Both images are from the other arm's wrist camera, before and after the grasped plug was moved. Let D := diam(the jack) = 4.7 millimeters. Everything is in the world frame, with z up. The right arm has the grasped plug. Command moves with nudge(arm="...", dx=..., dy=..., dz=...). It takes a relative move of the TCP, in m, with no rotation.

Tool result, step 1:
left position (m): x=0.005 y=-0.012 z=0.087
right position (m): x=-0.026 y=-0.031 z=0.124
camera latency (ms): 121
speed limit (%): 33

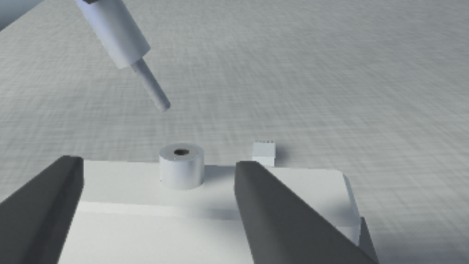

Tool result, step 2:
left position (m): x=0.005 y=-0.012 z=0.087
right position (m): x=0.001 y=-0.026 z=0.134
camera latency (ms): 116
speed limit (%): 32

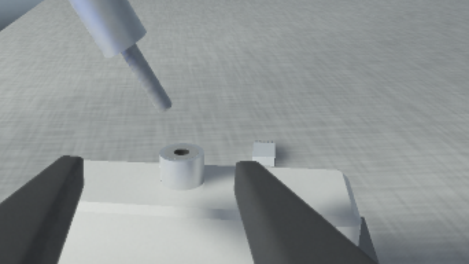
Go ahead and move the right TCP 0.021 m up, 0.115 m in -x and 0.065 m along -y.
nudge(arm="right", dx=-0.115, dy=-0.065, dz=0.021)

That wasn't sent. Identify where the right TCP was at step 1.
x=-0.026 y=-0.031 z=0.124
